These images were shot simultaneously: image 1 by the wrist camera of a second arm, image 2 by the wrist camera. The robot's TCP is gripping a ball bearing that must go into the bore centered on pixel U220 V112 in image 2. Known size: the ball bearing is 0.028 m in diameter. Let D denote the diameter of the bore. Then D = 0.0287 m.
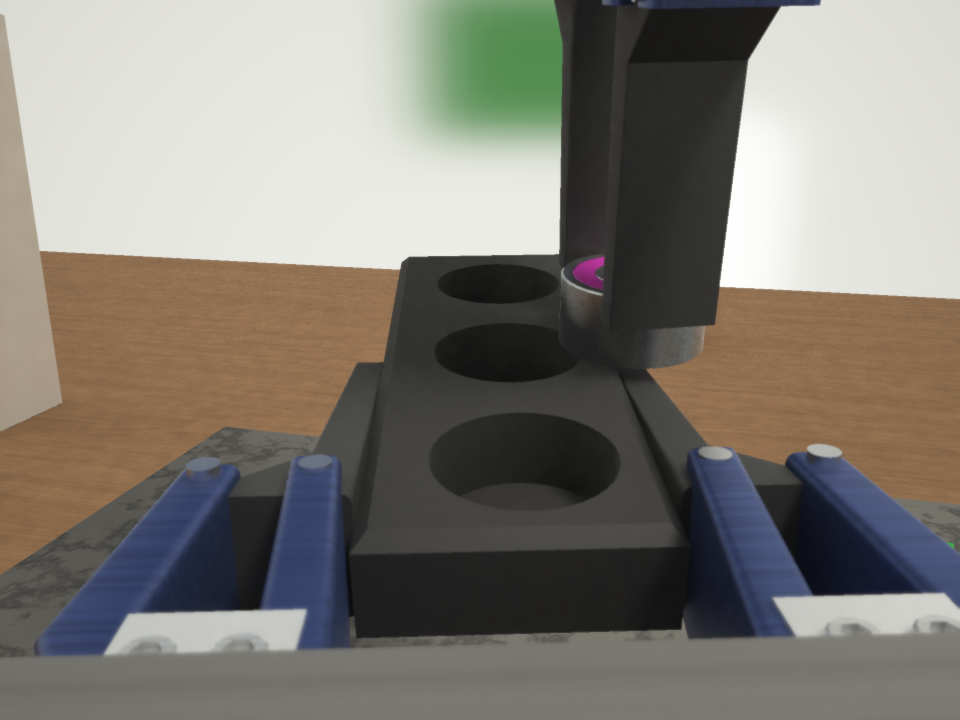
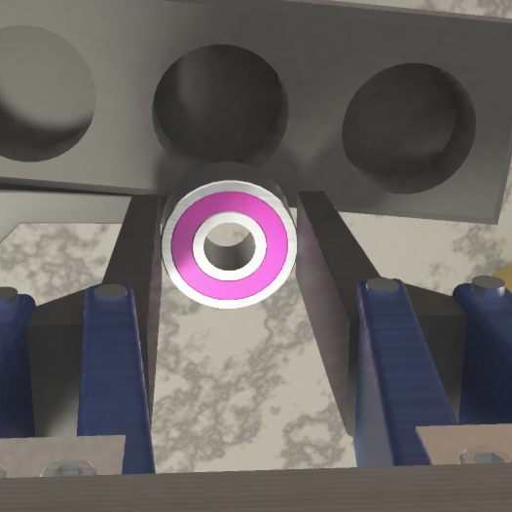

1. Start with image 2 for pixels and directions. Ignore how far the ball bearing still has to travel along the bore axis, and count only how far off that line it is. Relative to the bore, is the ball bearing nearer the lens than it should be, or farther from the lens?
Farther
